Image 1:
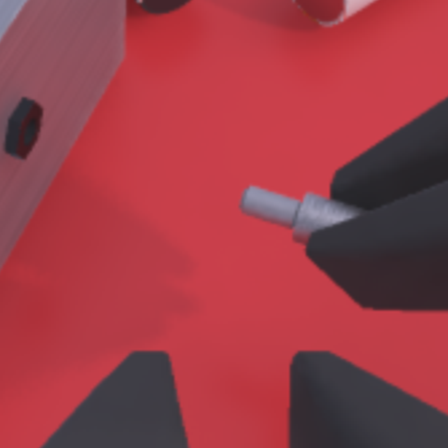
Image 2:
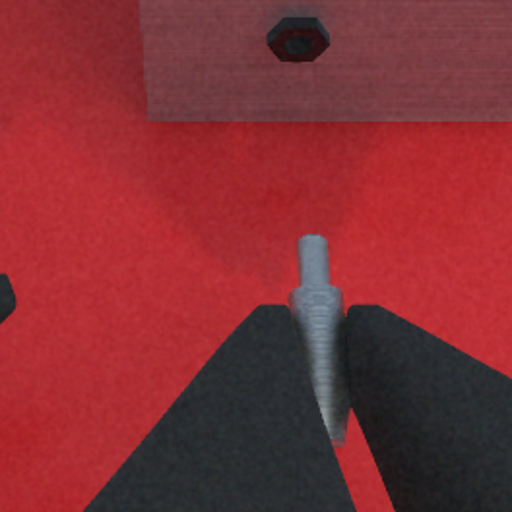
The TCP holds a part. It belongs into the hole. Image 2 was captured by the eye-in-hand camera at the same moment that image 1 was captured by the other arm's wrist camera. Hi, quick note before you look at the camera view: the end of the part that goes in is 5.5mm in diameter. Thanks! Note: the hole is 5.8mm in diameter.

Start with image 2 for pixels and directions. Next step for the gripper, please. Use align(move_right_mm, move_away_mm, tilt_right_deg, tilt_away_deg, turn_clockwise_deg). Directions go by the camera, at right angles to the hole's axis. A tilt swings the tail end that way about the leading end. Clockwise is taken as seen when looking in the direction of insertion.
align(0.0, 0.1, 0, 0, 0)
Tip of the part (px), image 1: [242, 198]
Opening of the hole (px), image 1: [30, 131]
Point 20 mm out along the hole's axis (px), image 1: [125, 161]
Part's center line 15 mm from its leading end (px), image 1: [321, 223]
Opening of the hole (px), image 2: [298, 45]
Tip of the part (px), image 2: [311, 238]
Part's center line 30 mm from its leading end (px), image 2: [322, 403]
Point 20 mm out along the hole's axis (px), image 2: [304, 128]
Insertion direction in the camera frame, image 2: [0.00, -0.85, 0.52]
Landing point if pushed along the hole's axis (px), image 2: [298, 45]
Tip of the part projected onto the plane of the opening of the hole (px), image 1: [30, 130]
